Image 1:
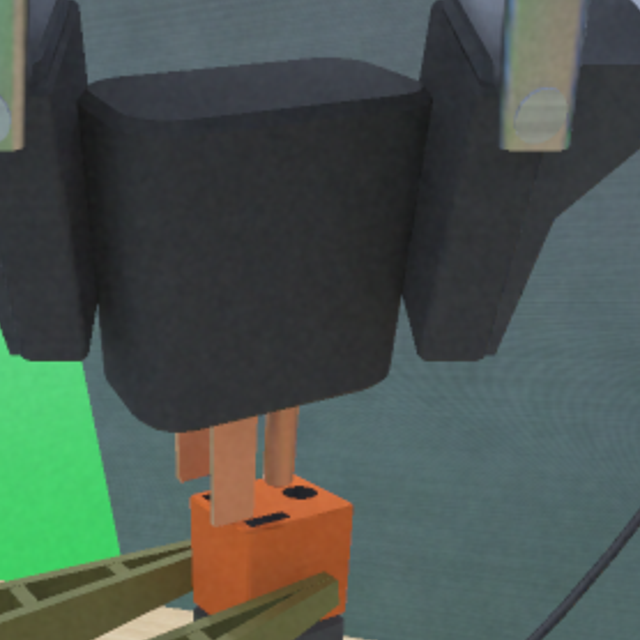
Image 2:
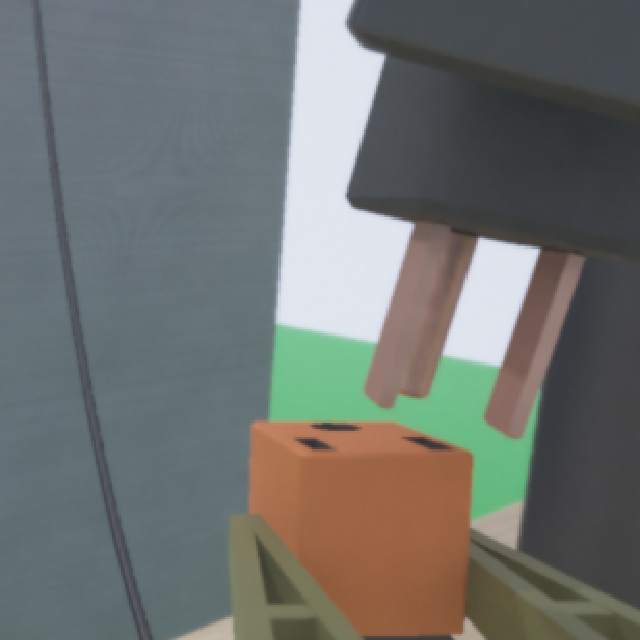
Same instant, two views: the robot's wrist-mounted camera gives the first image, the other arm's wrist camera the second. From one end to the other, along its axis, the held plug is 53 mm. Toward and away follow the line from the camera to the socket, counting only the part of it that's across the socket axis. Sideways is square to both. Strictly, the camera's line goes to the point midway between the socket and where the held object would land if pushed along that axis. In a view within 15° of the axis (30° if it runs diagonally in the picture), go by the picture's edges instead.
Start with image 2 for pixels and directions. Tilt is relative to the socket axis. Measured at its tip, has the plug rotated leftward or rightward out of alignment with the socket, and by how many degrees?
Leftward, 13.7°

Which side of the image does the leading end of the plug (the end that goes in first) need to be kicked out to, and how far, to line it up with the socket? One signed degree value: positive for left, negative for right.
-13.7°

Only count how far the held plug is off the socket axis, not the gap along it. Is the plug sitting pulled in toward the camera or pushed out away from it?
Pulled in toward the camera, 5.7 mm.

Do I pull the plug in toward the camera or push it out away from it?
Push it out away from the camera, 5.7 mm.

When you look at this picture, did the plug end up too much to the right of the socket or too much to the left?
right

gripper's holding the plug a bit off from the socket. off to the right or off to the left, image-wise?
to the right
